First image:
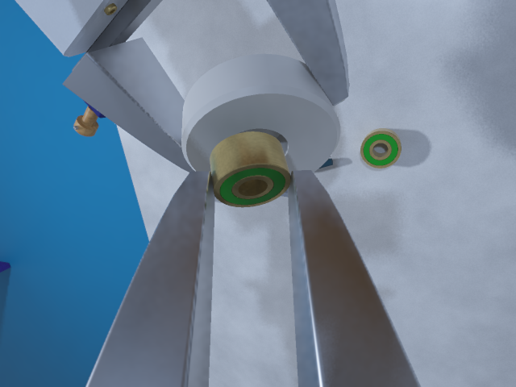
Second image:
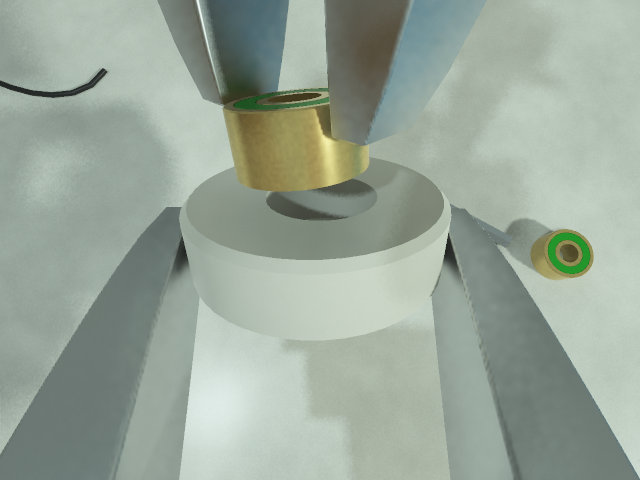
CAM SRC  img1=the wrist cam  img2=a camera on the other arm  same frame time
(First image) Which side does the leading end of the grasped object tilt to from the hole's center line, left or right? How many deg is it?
left, 5°
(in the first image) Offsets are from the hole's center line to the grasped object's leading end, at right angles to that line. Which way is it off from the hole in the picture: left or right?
Left
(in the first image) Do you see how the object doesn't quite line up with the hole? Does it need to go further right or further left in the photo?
It needs to go further right.
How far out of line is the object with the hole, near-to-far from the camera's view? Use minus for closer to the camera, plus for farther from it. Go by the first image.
-12 mm
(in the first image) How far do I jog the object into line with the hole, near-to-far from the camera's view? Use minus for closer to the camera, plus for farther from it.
+12 mm
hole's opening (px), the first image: (255, 151)
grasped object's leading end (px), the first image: (246, 157)
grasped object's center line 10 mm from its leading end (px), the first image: (251, 179)
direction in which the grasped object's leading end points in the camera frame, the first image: [-0.18, -0.84, 0.51]
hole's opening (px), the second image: (321, 195)
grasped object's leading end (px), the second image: (302, 166)
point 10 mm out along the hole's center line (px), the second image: (320, 157)
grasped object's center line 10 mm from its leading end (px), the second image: (297, 118)
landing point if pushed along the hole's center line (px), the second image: (304, 216)
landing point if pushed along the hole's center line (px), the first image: (244, 133)
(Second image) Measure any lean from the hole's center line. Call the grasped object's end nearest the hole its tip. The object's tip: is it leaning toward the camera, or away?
toward
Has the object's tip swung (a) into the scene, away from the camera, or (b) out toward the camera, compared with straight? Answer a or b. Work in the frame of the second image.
b
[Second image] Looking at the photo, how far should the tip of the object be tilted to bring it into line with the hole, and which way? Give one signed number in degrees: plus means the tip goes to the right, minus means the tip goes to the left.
-4°
